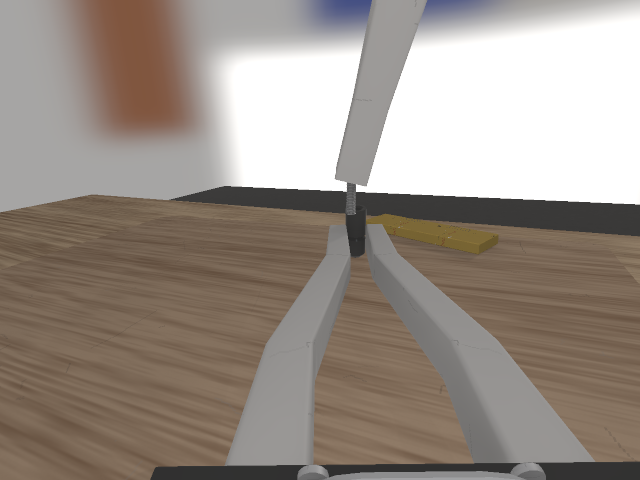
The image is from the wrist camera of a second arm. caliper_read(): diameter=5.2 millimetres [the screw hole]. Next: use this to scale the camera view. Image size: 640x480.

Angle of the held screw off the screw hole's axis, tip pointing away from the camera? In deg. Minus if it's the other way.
0
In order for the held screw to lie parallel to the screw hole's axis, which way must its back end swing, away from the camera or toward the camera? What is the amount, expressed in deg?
0°
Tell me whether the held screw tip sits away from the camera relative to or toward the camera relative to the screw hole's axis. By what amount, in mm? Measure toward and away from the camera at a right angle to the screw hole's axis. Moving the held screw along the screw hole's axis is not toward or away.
13.1 mm toward
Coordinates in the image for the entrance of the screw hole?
(356, 207)
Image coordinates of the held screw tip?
(350, 213)
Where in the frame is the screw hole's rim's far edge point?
(356, 205)
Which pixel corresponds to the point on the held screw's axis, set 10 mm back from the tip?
(351, 190)
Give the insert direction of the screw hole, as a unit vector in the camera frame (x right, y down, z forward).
[0.02, 0.91, 0.42]
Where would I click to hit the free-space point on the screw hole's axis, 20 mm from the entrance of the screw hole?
(356, 164)
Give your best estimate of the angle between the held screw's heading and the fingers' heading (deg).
13
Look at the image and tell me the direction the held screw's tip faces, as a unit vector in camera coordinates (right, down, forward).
[0.02, 0.91, 0.42]
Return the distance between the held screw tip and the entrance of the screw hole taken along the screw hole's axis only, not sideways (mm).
2.1
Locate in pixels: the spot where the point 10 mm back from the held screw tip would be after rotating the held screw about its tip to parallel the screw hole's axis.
(351, 190)
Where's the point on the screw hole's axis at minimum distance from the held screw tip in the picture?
(356, 203)
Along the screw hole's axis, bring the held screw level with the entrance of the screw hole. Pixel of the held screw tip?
(350, 218)
